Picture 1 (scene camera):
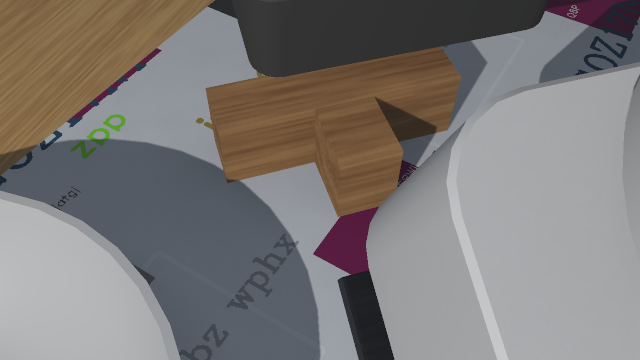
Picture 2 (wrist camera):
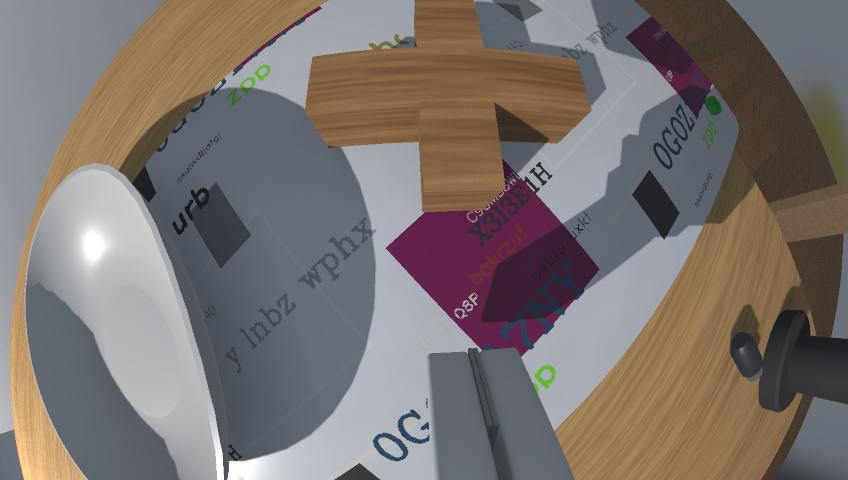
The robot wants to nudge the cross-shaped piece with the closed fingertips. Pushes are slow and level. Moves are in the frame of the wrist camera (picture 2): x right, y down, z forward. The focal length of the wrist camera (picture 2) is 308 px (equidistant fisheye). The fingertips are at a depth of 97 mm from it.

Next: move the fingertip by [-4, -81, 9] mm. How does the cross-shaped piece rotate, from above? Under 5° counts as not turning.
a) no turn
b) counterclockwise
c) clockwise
a

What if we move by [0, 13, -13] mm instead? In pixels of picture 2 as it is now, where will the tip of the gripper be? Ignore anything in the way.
[474, 419]

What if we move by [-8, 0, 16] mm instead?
[443, 352]

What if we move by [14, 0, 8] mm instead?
[505, 357]

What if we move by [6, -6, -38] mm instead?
[519, 408]
